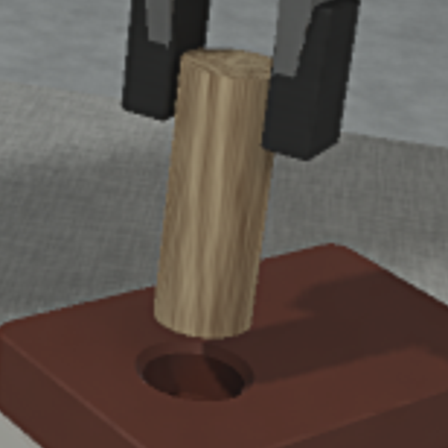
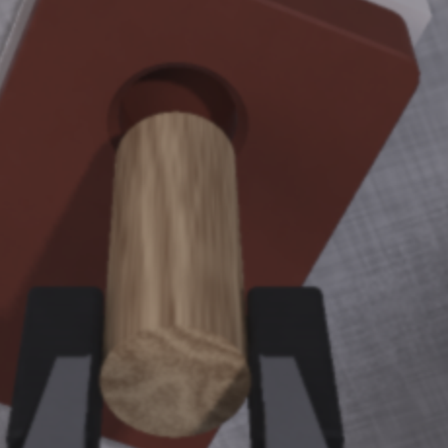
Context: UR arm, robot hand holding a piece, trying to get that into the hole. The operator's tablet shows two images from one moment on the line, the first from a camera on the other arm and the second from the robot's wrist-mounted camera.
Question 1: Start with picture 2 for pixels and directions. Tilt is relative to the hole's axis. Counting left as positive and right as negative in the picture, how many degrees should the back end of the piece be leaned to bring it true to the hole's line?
2°
